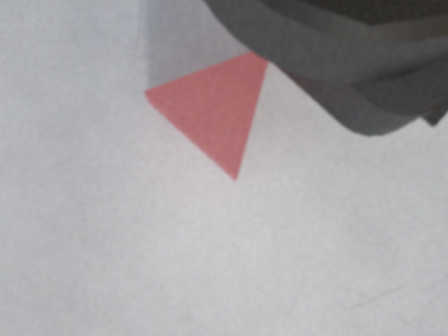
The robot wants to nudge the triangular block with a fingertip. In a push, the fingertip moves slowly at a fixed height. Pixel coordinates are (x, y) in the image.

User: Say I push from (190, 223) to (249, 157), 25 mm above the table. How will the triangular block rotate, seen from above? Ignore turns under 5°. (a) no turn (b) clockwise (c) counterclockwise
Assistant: c
